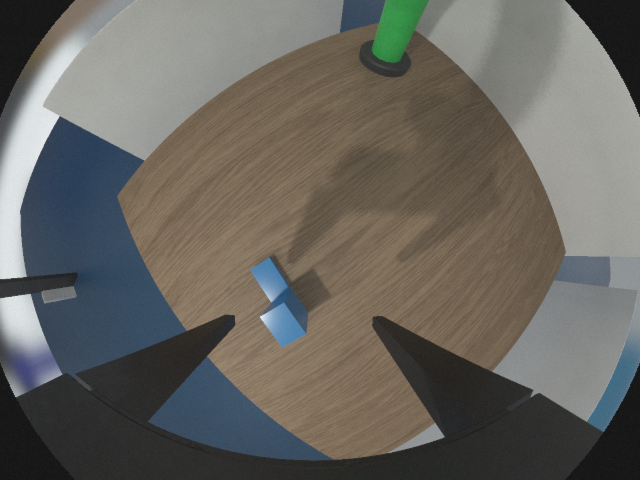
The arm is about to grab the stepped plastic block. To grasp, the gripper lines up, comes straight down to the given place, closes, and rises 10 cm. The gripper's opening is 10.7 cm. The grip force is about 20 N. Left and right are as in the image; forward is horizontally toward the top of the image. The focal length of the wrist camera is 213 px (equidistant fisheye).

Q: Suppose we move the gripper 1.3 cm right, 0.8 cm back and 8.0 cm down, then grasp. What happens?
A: A finger hits the stepped plastic block on the way in.

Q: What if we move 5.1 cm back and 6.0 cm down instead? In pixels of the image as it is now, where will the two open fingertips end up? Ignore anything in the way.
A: (258, 344) and (355, 345)

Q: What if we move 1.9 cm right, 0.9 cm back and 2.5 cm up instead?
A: (250, 346) and (406, 342)
